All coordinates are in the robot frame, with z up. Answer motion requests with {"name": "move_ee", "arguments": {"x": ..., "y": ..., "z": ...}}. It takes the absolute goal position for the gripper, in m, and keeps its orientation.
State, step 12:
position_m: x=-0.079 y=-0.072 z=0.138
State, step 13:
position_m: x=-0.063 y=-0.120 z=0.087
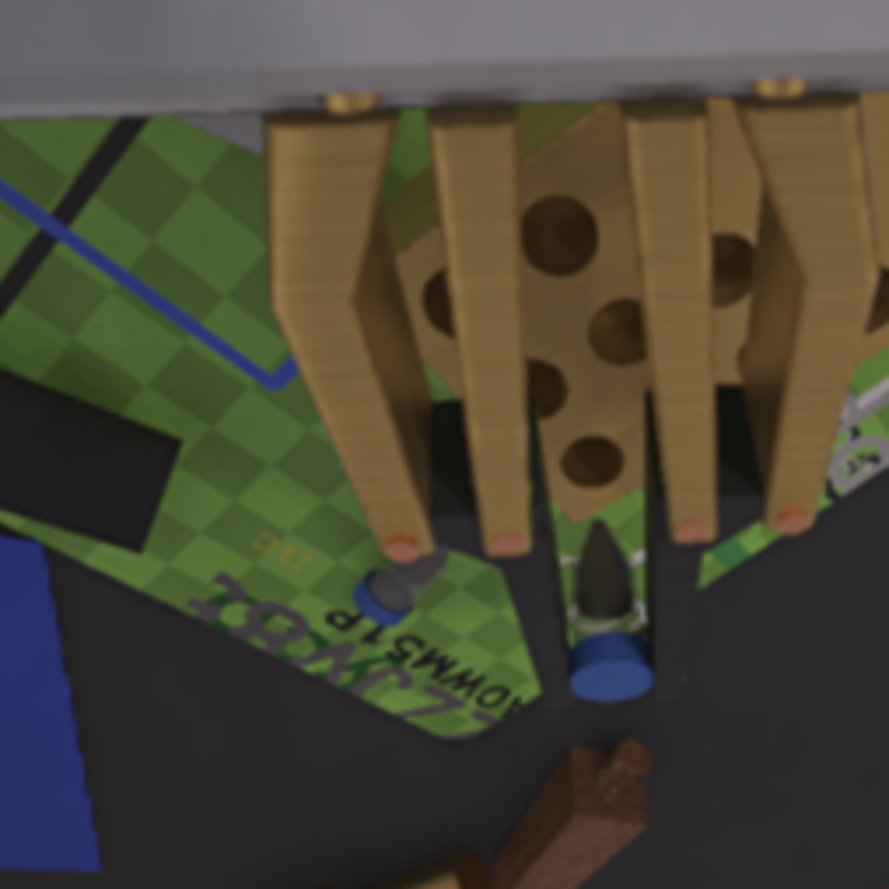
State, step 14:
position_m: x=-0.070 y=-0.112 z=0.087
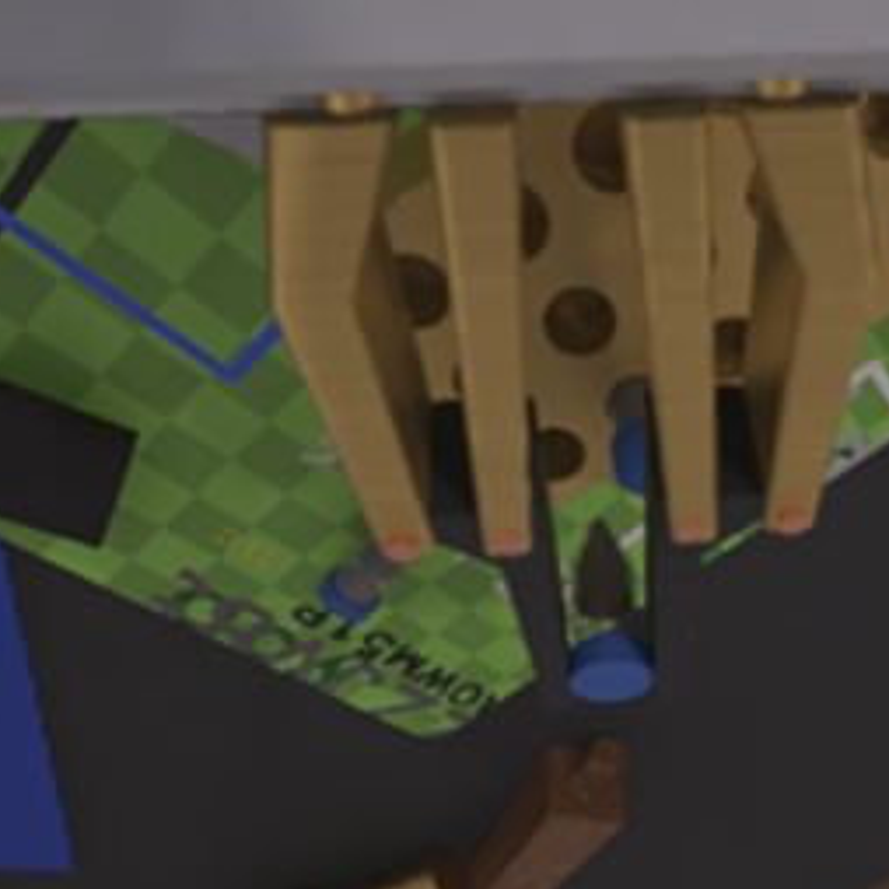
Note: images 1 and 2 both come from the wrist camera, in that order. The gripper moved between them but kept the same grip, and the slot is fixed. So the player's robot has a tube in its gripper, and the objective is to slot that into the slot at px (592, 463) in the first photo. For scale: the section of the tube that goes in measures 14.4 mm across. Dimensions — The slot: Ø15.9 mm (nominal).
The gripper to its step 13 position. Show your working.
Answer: Now at x=-0.070 y=-0.112 z=0.087
Move by x=0.007 y=-0.008 z=0.000
x: -0.070 + 0.007 = -0.063
y: -0.112 - 0.008 = -0.120
z: 0.087 + 0.000 = 0.087
So: {"name": "move_ee", "arguments": {"x": -0.063, "y": -0.120, "z": 0.087}}
